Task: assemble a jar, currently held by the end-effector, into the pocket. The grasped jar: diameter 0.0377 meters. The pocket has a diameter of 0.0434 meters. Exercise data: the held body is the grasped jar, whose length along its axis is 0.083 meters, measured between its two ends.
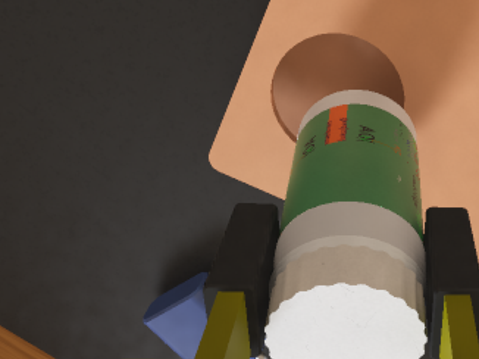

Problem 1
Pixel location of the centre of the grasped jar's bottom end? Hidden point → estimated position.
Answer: (357,139)
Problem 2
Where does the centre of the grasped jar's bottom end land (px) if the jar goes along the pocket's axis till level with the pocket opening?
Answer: (360,127)
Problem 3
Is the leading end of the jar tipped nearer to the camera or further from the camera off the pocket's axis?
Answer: nearer
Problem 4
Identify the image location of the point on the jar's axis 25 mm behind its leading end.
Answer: (355,185)
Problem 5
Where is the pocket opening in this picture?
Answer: (337,99)
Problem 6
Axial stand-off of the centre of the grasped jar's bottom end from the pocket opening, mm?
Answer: 9.4 mm
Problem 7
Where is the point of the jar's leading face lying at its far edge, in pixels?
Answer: (347,181)
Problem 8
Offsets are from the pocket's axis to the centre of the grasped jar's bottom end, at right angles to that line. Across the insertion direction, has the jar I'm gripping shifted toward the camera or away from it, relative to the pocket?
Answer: It has shifted away from the camera.
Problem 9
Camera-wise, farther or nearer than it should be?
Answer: Farther
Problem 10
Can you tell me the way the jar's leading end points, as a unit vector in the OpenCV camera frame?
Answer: [-0.03, -0.62, 0.78]
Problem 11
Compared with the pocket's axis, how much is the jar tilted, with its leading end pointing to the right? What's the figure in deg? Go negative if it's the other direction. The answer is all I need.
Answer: -4
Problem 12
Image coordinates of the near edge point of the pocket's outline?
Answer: (351,35)
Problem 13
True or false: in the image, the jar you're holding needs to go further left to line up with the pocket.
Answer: True
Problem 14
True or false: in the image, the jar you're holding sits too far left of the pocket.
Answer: False
